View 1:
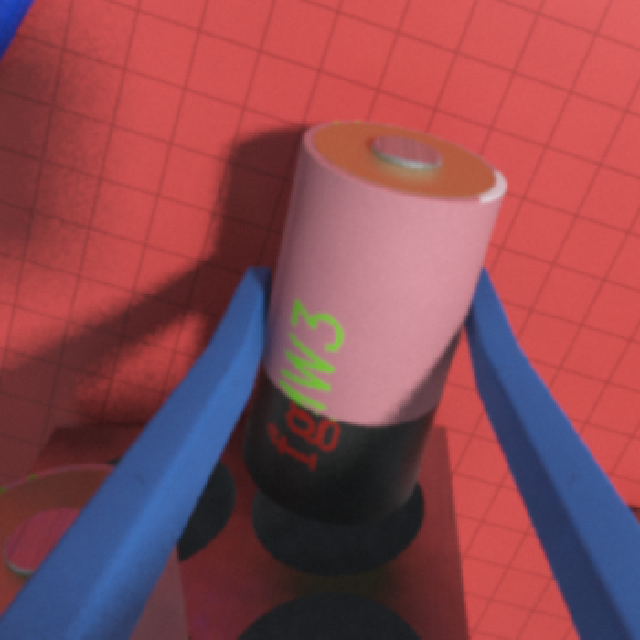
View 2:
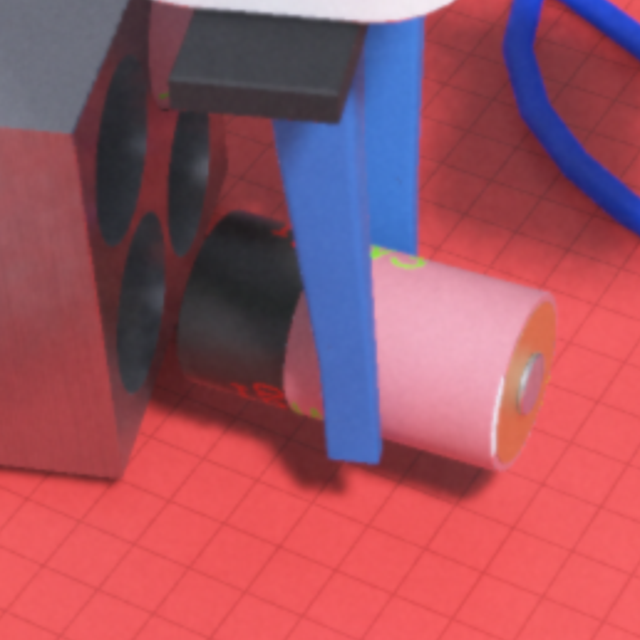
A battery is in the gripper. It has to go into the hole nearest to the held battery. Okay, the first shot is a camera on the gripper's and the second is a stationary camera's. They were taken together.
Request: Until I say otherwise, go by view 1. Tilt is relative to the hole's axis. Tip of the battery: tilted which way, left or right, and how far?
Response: 13° to the left
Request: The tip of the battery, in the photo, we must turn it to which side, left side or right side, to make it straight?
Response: right
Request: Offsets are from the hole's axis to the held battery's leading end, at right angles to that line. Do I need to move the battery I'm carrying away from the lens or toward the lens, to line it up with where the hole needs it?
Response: I need to move it away from the lens.
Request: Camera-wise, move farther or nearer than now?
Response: Farther
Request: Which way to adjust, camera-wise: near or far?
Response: Far.
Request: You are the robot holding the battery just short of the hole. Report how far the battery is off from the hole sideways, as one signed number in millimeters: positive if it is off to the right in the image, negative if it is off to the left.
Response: -1 mm
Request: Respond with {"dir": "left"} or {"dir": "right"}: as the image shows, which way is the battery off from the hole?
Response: {"dir": "left"}
